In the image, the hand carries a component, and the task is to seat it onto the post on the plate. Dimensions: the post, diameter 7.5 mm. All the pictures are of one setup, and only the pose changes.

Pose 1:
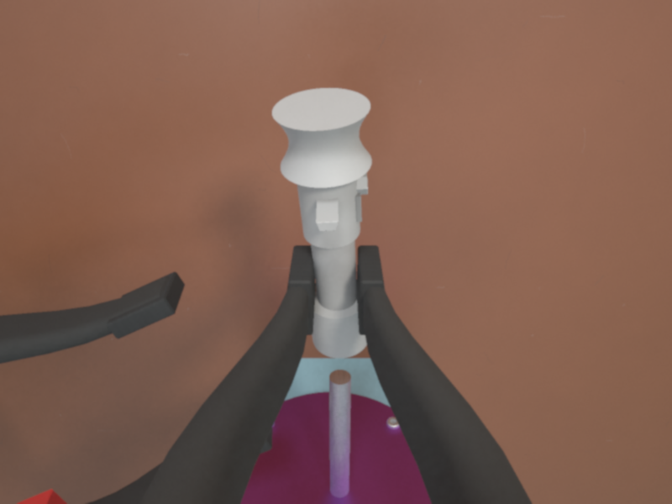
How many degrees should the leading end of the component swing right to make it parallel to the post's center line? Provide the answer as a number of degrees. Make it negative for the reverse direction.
-4

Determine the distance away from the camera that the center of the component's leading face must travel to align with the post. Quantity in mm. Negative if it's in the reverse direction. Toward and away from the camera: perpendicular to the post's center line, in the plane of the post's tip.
8

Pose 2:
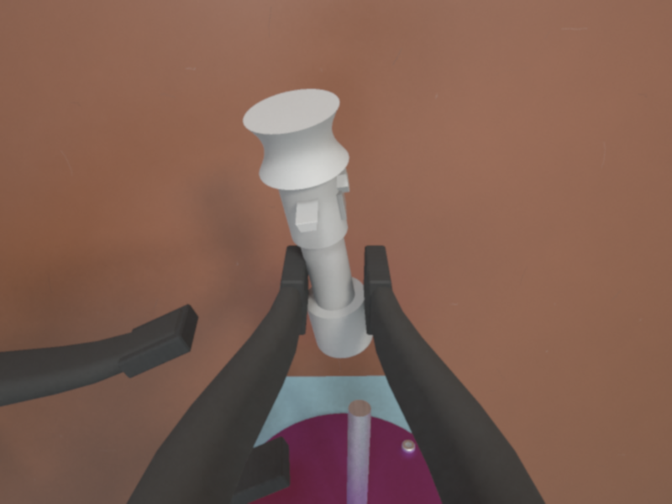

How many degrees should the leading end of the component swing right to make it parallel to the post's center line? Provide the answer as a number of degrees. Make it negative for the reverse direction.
-9

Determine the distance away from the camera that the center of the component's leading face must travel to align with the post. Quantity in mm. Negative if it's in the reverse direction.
-2
